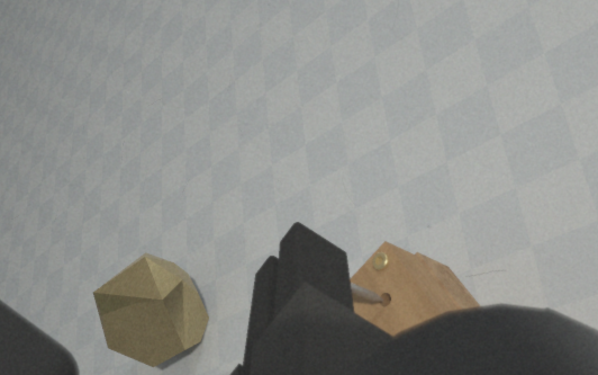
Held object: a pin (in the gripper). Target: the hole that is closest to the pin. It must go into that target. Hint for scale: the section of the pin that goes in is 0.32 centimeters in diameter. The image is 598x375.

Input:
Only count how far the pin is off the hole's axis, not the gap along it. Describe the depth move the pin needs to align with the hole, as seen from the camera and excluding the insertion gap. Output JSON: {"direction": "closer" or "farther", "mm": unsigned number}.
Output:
{"direction": "farther", "mm": 0.9}
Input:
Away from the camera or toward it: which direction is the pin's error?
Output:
Toward the camera.
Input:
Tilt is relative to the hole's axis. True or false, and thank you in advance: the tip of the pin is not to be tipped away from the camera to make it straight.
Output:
False
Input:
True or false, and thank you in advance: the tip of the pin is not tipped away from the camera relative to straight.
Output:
True
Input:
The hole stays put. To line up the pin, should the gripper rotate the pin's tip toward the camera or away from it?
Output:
Rotate the tip 10° away from the camera.
